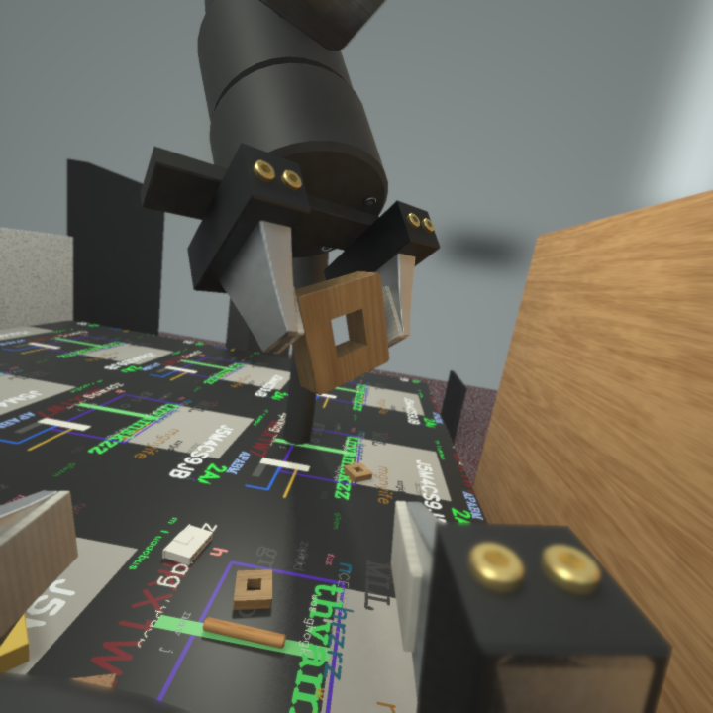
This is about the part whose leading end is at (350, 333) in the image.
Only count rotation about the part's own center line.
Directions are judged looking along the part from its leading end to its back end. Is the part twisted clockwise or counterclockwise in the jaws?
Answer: Counterclockwise
